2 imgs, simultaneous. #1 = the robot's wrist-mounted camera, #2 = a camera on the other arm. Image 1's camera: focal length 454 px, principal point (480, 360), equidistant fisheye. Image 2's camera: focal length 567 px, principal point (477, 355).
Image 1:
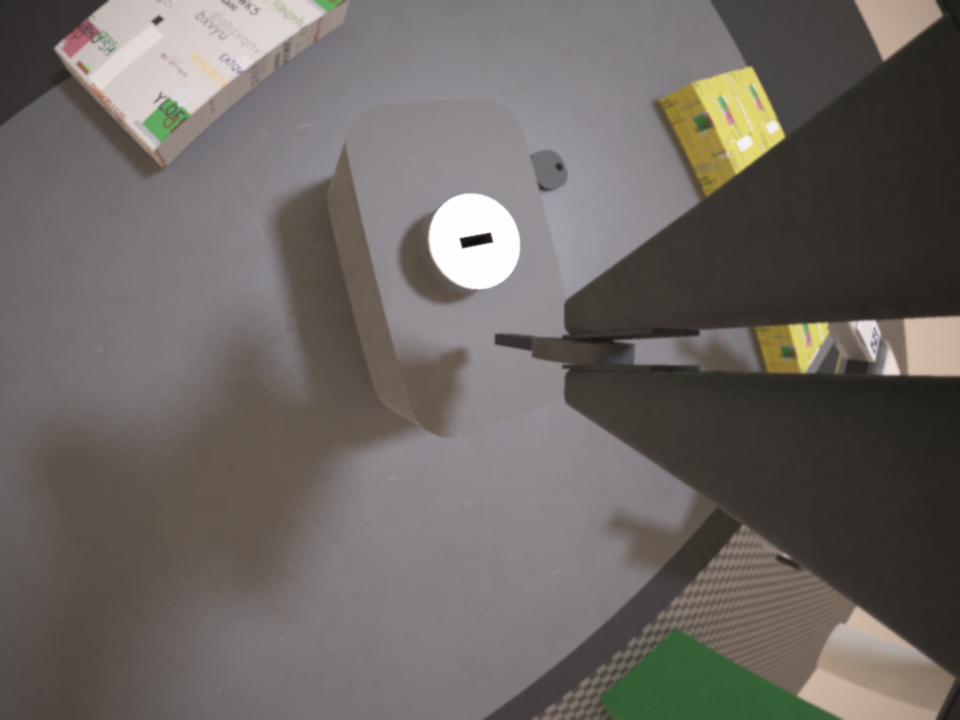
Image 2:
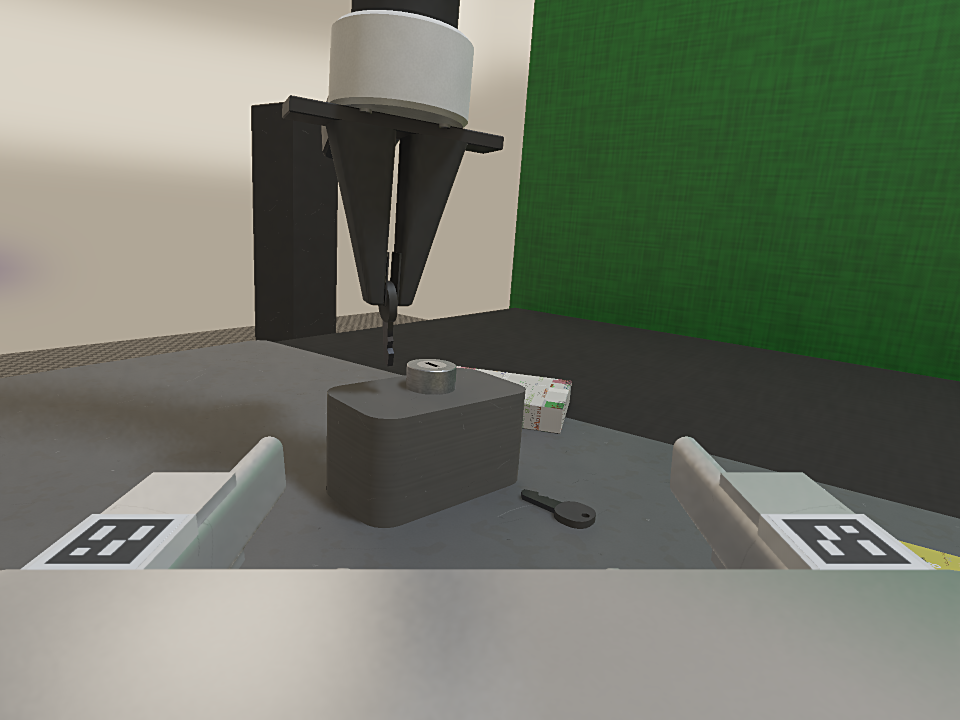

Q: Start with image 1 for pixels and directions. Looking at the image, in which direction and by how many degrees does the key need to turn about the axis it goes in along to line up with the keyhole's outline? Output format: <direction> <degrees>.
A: counterclockwise 16
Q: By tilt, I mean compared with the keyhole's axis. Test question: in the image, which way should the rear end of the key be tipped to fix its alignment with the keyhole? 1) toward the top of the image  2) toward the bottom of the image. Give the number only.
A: 1
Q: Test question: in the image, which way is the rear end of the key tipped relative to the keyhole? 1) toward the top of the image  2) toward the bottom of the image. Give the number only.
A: 2
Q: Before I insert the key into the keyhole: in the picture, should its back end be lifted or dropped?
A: Lifted
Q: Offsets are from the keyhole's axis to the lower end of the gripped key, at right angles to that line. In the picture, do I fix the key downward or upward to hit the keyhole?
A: Fix it upward in the picture.
